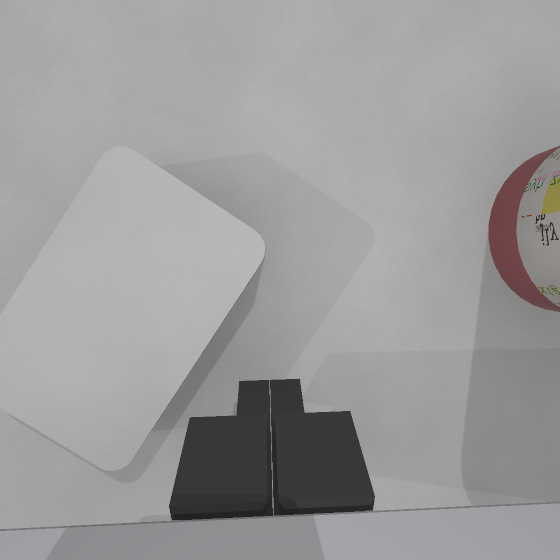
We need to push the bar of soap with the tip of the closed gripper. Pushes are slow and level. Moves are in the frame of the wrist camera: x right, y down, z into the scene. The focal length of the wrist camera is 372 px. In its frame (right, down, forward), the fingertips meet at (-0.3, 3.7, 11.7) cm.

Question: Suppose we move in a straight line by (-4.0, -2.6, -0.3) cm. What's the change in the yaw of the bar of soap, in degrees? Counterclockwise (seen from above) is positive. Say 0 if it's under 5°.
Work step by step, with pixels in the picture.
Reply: The push goes from (270, 397) to (140, 316).
In the picture, it goes mostly left.
The center of mass is at (131, 306).
The push's line passes through the center of mass.
Pushing left, through the center of mass, slides it with almost no turn.
Answer: 0

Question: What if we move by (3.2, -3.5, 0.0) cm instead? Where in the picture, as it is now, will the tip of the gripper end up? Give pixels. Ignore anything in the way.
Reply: (371, 287)
